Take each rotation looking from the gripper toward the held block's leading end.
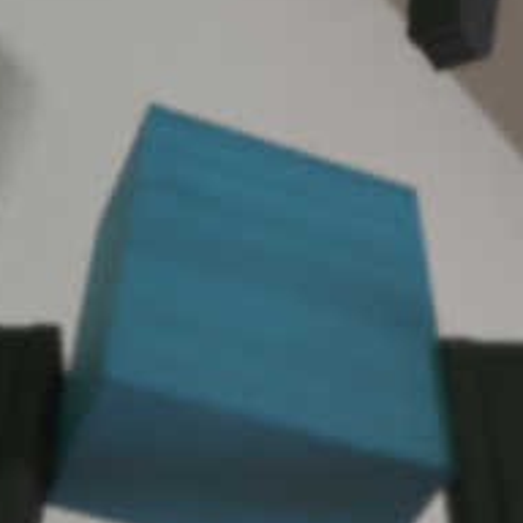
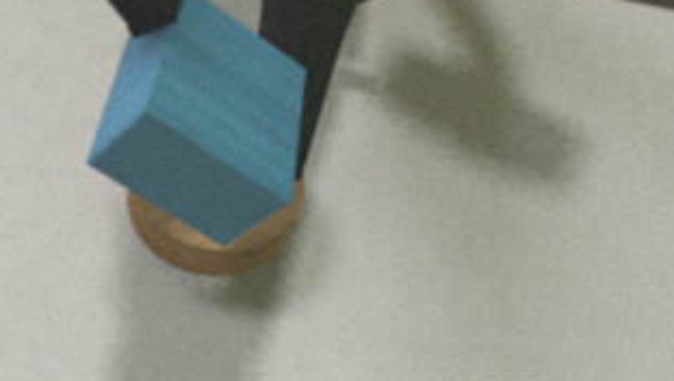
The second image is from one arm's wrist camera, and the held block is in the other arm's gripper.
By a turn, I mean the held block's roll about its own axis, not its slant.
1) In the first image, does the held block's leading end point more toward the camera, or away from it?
away
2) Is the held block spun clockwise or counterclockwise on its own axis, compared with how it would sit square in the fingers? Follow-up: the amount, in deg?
clockwise, 20.2°
